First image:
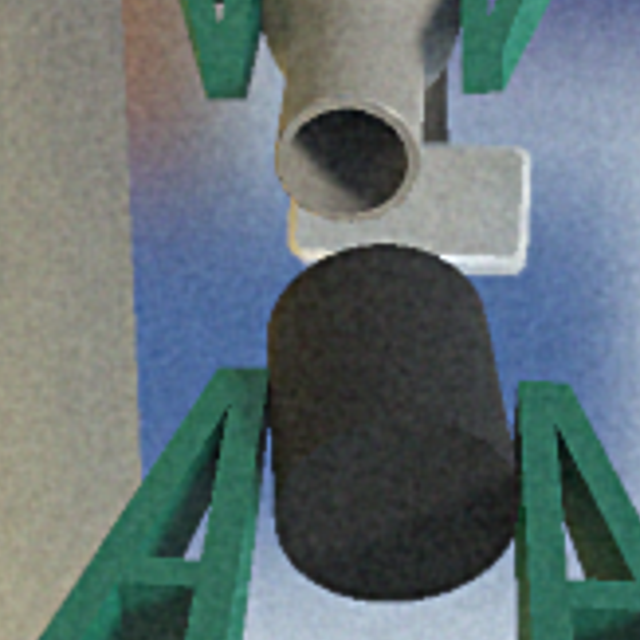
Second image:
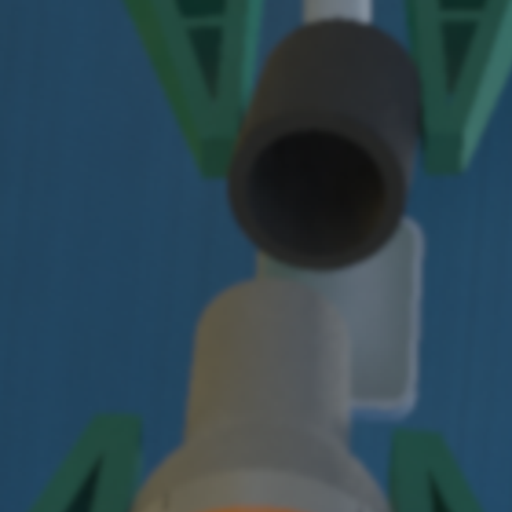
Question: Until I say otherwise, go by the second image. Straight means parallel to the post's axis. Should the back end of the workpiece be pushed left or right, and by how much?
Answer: Left, 6.3°
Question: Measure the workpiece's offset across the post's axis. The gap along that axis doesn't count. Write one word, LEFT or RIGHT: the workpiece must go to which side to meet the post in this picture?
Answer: LEFT
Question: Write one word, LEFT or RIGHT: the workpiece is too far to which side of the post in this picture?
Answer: RIGHT
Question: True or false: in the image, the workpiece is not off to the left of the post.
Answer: True
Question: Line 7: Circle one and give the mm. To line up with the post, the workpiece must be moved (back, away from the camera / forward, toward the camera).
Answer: Back, away from the camera, 1.5 mm
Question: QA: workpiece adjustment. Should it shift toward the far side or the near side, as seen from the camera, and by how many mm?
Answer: Far side, 1.5 mm
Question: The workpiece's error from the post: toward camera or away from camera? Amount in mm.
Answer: Toward camera, 1.5 mm.
